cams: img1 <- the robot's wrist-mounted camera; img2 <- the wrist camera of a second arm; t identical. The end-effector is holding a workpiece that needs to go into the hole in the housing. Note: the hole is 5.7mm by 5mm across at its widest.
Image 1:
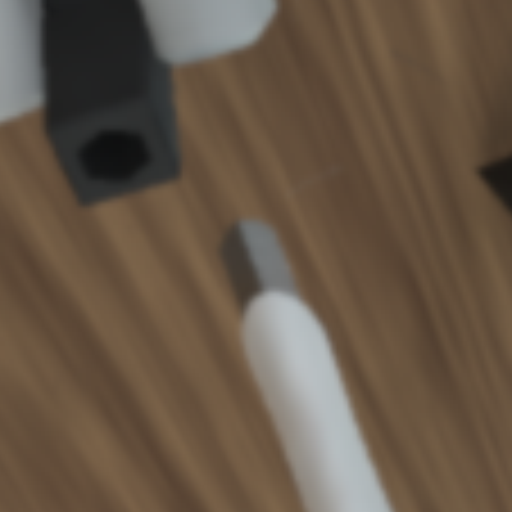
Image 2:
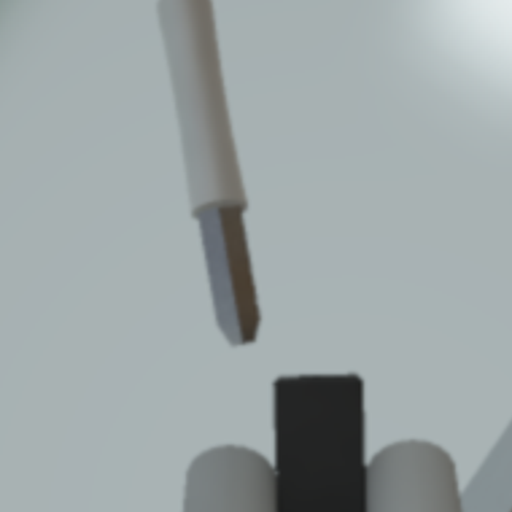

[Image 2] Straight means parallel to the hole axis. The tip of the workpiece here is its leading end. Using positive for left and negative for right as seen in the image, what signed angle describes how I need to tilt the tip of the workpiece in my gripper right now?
8°
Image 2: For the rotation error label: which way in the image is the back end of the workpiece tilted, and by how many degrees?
Left, 8°
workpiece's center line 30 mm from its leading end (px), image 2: (192, 51)
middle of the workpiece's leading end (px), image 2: (243, 344)
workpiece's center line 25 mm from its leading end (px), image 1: (331, 466)
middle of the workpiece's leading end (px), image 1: (243, 230)
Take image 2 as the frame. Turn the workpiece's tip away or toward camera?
away
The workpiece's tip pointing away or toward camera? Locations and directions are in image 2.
toward
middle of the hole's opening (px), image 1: (114, 156)
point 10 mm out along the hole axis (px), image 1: (120, 245)
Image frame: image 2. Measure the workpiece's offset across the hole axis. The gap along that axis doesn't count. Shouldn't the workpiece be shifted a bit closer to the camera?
Yes
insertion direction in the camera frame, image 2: [0.03, 0.99, 0.15]
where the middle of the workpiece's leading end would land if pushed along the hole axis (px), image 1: (239, 203)
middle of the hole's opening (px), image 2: (318, 375)
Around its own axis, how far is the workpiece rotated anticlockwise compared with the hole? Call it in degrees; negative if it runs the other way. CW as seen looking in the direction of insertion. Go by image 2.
1
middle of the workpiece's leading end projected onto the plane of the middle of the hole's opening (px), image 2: (244, 375)
